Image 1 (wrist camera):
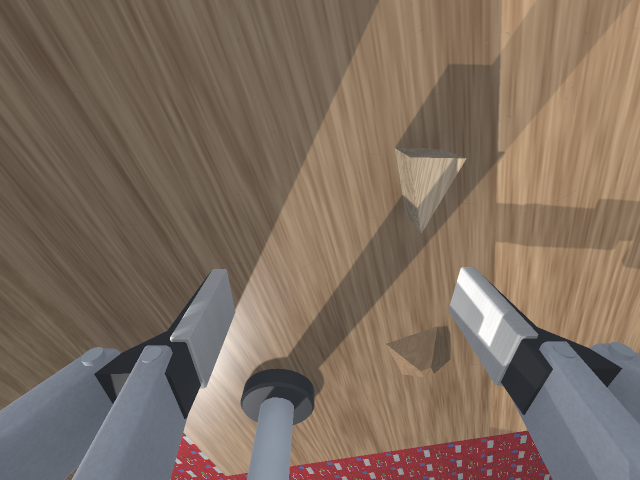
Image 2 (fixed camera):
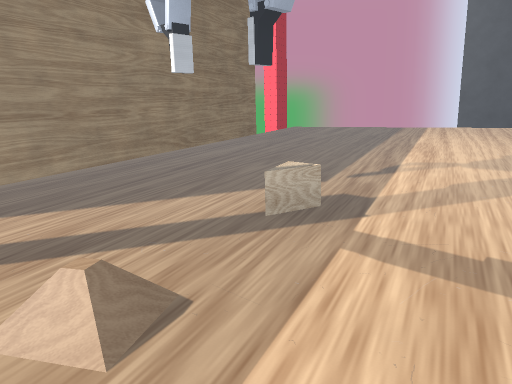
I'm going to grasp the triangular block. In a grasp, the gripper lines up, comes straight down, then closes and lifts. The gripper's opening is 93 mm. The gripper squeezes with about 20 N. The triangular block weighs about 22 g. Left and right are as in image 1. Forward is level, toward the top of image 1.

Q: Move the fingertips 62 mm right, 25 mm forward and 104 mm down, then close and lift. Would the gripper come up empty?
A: No
